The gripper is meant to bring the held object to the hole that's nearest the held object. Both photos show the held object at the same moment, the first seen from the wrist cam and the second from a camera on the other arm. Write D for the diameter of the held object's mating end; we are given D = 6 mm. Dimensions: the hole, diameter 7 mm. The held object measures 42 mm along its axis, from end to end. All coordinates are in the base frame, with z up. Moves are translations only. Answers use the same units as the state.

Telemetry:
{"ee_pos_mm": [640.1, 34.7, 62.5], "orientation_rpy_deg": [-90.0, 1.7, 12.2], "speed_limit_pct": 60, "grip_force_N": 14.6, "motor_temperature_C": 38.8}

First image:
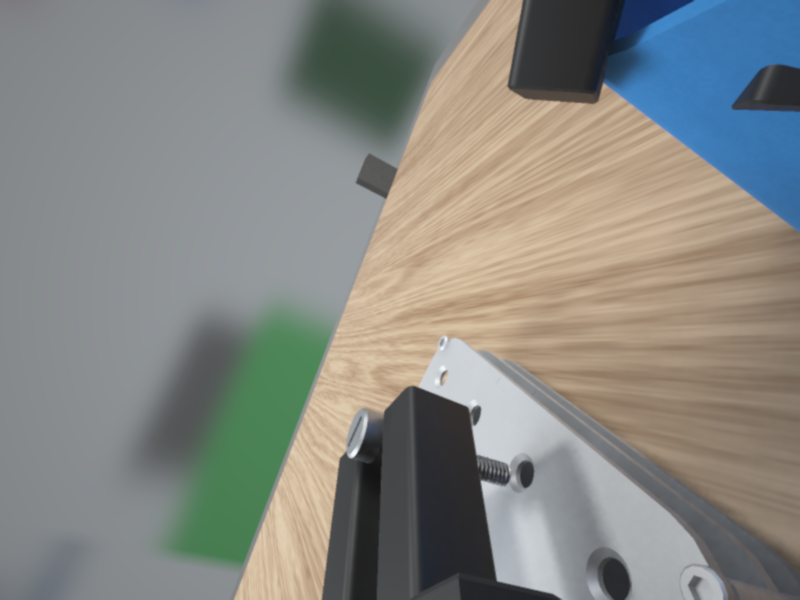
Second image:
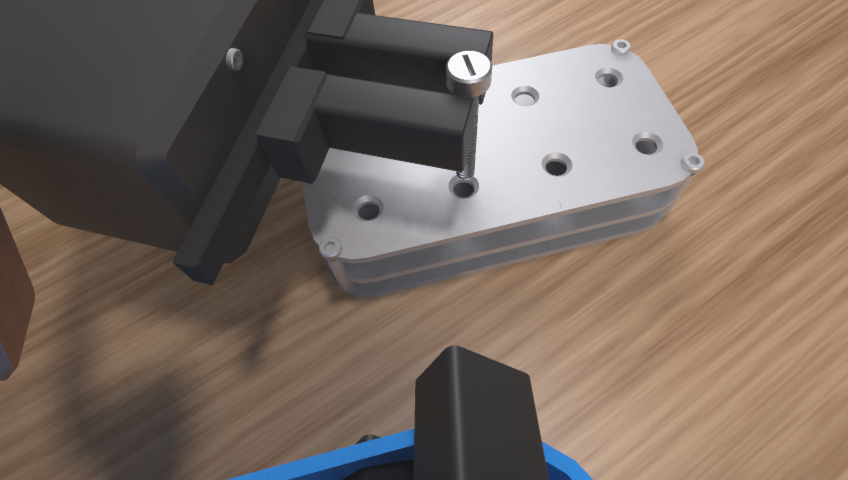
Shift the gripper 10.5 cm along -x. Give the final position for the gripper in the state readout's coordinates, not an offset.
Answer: [535.1, 34.7, 62.5]

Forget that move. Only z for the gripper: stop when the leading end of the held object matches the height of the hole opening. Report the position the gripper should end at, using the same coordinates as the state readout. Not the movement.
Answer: [640.1, 34.7, 59.4]
